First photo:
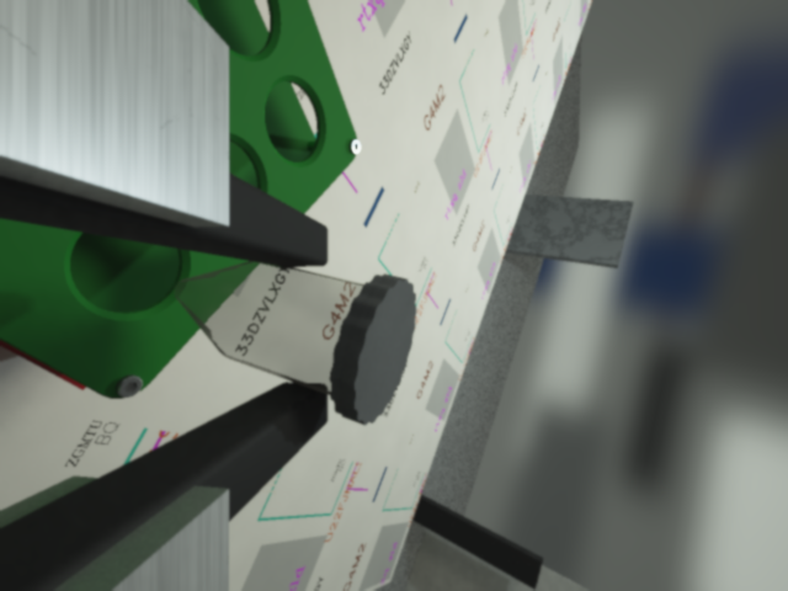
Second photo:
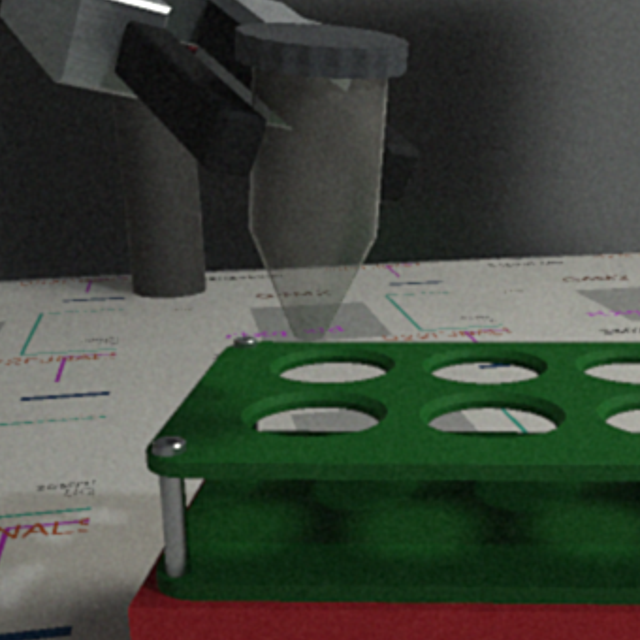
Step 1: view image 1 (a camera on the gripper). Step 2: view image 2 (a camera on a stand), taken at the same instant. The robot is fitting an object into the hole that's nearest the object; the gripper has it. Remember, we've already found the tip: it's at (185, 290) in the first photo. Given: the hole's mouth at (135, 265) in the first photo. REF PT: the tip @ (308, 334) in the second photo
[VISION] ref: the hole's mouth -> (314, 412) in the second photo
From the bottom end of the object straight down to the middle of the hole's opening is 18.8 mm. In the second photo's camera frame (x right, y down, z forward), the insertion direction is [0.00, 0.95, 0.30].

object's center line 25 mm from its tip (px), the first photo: (259, 312)
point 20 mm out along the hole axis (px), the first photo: (175, 278)
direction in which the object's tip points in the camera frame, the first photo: [-0.92, -0.22, 0.34]
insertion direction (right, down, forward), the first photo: [-0.84, -0.20, 0.50]
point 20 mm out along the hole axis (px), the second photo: (311, 323)
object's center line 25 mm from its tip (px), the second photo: (313, 219)
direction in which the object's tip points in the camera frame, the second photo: [-0.09, 0.89, 0.44]
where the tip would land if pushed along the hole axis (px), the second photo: (311, 419)
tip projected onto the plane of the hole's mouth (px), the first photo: (148, 278)

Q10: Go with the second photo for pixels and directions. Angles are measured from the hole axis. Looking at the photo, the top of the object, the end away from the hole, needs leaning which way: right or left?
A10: left

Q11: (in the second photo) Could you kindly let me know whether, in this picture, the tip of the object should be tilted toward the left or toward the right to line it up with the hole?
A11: The tip should be tilted toward the right.

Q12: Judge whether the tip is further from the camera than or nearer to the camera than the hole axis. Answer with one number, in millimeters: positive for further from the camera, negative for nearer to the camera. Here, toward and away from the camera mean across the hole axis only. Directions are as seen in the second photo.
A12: -4.9

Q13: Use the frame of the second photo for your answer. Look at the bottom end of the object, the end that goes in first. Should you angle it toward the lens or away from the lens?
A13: toward

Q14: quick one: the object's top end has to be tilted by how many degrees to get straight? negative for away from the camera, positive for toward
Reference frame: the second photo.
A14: -9°

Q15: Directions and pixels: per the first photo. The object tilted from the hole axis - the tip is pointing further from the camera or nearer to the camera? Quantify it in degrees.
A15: nearer, 10 deg

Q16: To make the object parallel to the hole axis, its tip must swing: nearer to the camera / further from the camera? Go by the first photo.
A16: further
